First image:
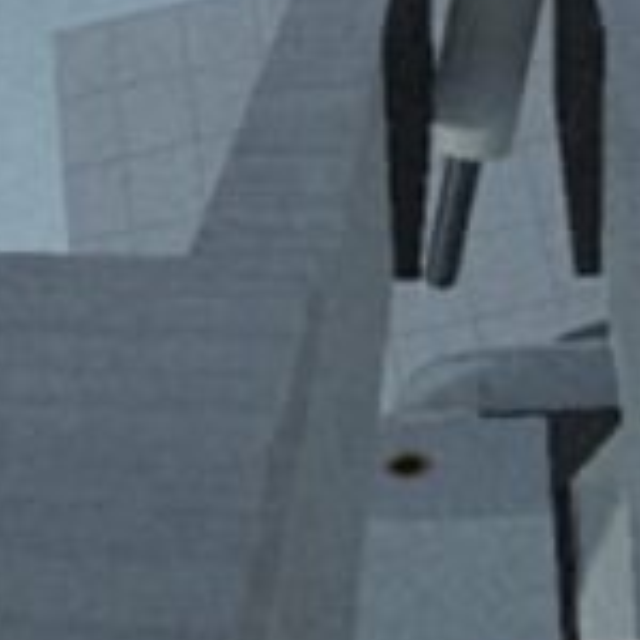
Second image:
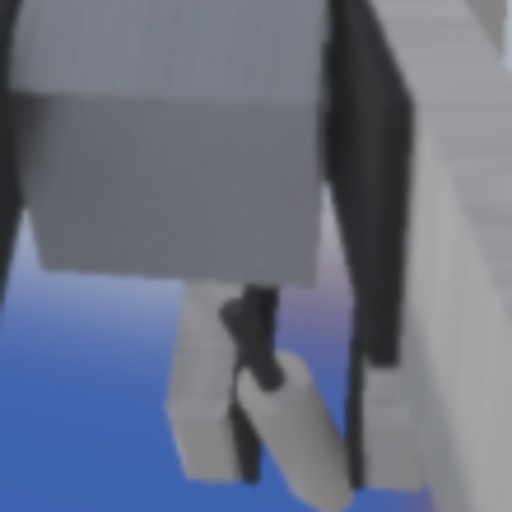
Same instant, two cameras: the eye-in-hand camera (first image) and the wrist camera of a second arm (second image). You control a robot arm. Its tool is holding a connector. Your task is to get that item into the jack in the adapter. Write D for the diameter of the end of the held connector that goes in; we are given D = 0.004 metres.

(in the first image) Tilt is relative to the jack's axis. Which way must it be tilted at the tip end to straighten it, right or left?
right
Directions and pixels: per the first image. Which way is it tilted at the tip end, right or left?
left
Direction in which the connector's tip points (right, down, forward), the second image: [-0.32, -0.69, -0.65]
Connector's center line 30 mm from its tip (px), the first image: [488, 39]
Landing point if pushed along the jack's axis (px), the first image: [460, 492]
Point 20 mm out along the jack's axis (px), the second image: [163, 302]
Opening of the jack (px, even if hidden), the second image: [149, 196]
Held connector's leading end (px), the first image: [439, 283]
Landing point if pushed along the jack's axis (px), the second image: [221, 152]
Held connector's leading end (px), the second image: [232, 308]
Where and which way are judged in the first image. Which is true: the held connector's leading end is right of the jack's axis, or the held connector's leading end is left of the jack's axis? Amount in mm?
Right, 6.2 mm
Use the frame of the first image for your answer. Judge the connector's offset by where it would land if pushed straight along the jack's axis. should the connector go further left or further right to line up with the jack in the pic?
further left
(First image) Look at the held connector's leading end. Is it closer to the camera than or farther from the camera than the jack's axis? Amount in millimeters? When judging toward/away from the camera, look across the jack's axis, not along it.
Closer, 7.1 mm
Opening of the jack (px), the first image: [407, 465]
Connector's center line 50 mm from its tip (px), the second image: [331, 490]
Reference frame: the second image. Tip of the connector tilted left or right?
Left
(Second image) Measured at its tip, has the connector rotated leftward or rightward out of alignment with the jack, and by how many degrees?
Leftward, 14°
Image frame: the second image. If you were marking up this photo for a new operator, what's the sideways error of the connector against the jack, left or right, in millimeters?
Right, 8.1 mm
